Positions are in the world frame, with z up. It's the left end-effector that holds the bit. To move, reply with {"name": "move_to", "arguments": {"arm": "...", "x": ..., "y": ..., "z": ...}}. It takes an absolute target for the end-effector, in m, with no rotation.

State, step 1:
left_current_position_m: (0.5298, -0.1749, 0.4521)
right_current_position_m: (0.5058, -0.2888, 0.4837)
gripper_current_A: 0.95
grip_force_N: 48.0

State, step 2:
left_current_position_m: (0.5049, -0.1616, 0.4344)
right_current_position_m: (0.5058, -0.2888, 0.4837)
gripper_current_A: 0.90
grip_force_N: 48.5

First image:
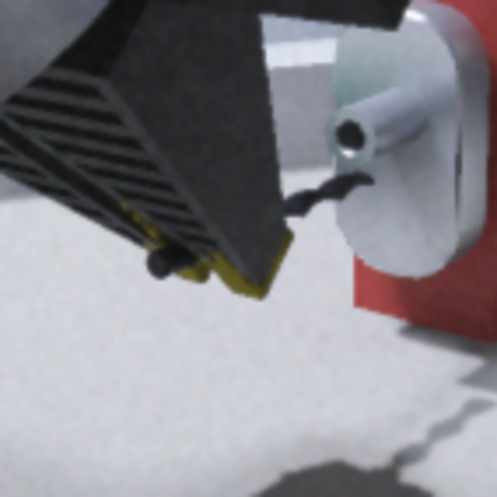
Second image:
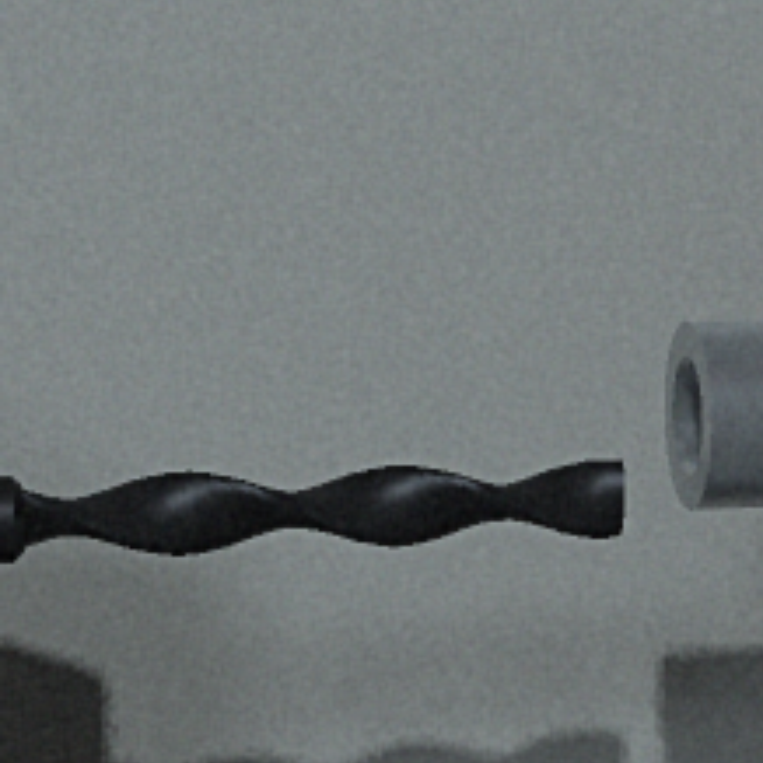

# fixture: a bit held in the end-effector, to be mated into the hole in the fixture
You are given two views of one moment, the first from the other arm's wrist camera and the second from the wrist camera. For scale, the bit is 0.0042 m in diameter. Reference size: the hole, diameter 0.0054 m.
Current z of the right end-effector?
0.4837 m
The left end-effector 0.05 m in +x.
{"name": "move_to", "arguments": {"arm": "left", "x": 0.5549, "y": -0.1616, "z": 0.4344}}
